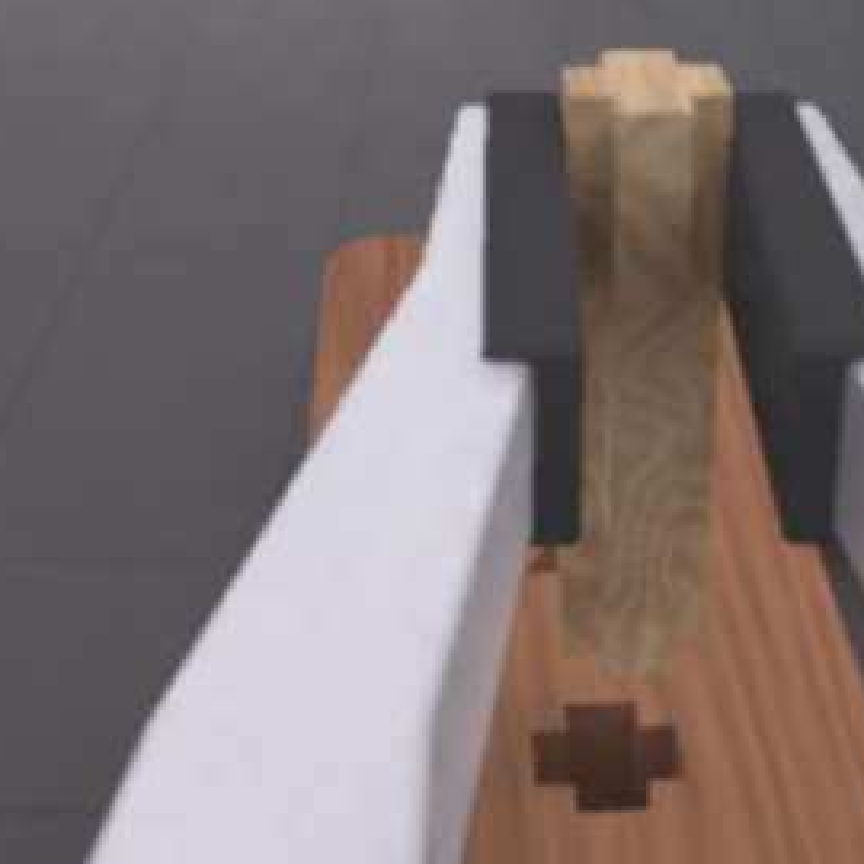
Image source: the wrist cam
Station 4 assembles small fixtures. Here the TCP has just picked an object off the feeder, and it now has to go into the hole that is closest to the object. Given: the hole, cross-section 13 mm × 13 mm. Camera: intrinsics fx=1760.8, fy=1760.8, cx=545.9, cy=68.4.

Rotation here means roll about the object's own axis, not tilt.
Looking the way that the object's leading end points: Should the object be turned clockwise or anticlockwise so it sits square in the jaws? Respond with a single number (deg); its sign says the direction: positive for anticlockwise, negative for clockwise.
-2.8
